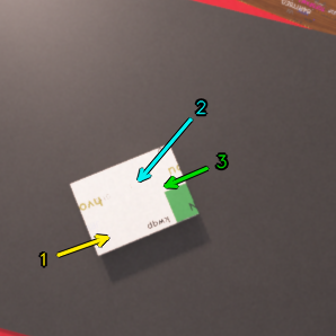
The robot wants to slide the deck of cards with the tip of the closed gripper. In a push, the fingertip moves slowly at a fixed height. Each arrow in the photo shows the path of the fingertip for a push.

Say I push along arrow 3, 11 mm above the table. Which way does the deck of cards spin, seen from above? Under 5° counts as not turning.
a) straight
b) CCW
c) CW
a

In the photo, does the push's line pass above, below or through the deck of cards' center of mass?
Through it

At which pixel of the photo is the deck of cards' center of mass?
(134, 199)

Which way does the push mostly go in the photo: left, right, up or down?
left

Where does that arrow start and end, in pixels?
From (206, 168) to (166, 185)
